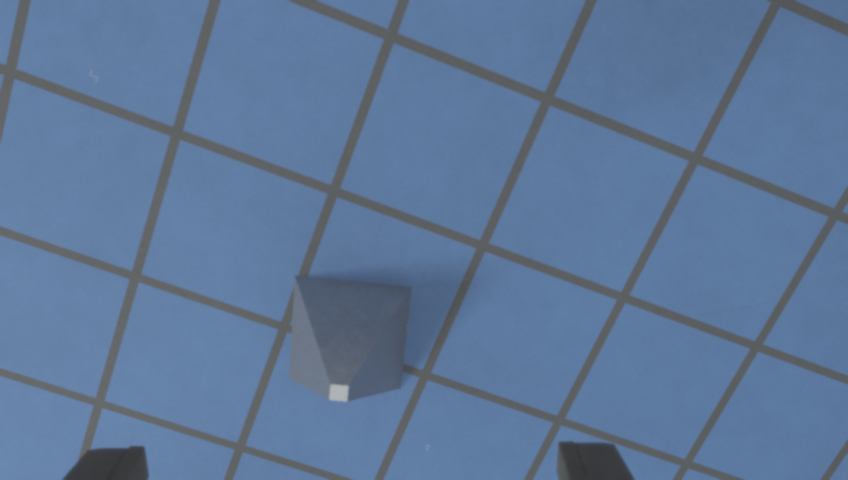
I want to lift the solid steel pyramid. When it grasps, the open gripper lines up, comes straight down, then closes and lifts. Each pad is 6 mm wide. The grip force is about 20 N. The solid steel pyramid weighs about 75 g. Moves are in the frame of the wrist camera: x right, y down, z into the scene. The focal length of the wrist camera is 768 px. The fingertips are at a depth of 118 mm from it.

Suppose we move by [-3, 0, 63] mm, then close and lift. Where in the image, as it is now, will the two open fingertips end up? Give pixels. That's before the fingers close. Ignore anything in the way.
[229, 382] and [496, 380]

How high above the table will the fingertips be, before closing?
18 mm

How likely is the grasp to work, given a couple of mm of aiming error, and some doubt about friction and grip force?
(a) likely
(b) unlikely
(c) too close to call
c

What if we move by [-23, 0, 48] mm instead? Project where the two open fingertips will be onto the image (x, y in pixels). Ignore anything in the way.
[119, 396] and [410, 393]

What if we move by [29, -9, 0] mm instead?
[334, 400] and [742, 396]

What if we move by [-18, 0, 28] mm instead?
[104, 417] and [434, 414]
